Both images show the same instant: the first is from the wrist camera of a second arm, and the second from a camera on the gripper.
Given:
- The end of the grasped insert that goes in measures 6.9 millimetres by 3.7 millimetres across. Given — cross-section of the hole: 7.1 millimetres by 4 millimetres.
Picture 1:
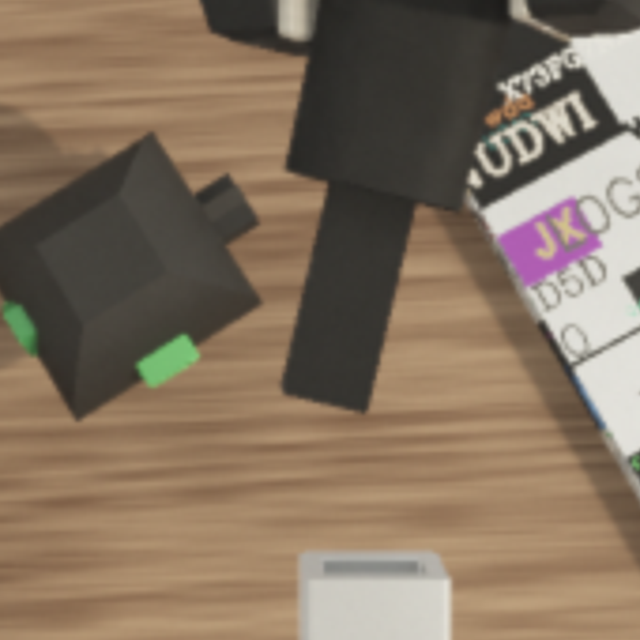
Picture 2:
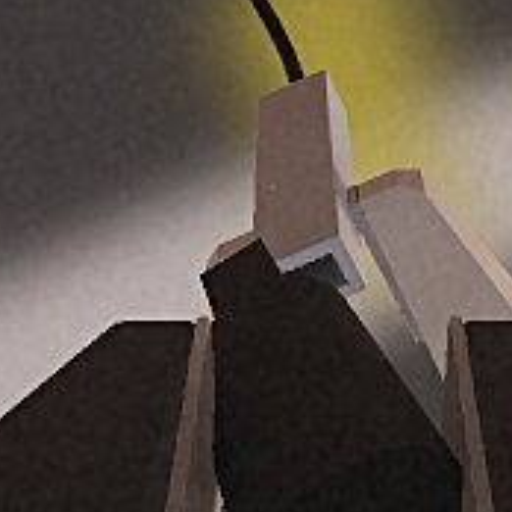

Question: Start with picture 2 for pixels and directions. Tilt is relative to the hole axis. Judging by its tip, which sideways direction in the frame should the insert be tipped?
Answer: Right
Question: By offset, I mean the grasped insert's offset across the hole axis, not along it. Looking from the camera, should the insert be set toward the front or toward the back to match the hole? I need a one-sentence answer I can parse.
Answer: It should be set toward the back.
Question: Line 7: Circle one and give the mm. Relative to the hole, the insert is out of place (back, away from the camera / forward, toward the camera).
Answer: Forward, toward the camera, 7.3 mm
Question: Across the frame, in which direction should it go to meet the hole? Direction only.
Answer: right
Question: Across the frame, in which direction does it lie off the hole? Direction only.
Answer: left
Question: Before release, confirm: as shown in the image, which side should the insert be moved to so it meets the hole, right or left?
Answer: Right
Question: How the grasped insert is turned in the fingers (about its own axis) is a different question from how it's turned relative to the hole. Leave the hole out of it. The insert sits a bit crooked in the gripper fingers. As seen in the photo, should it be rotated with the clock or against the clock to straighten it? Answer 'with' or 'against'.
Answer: with
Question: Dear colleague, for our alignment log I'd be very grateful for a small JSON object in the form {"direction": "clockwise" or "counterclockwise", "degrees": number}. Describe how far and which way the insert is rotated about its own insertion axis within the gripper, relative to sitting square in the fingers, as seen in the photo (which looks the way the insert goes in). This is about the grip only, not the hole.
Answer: {"direction": "counterclockwise", "degrees": 28.4}
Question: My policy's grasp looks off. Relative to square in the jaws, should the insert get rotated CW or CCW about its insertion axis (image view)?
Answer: CW
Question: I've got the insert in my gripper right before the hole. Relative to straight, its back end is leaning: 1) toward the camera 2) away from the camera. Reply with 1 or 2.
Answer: 1
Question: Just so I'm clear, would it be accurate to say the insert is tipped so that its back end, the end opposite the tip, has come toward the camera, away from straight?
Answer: Yes
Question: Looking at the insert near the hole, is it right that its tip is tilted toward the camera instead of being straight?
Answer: No
